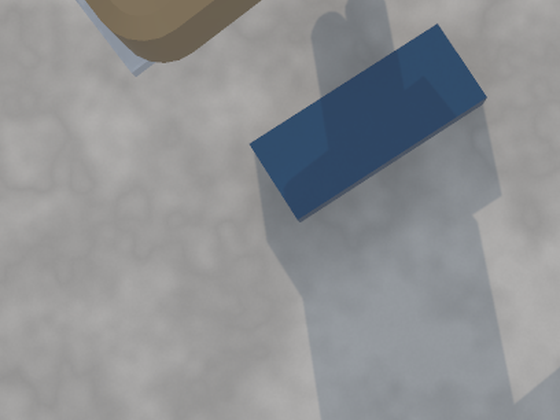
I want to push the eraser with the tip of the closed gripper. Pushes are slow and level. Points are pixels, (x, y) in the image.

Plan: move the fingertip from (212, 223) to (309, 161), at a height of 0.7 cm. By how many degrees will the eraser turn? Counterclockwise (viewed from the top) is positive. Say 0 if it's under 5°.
0
